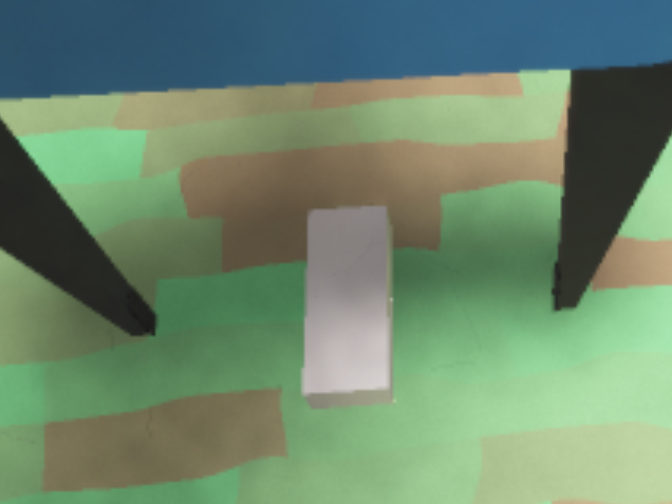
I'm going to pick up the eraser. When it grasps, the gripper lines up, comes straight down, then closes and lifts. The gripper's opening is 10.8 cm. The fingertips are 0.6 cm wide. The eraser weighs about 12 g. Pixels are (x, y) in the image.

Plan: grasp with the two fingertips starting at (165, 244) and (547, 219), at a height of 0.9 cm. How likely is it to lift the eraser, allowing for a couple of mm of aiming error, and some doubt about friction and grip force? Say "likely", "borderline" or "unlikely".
borderline
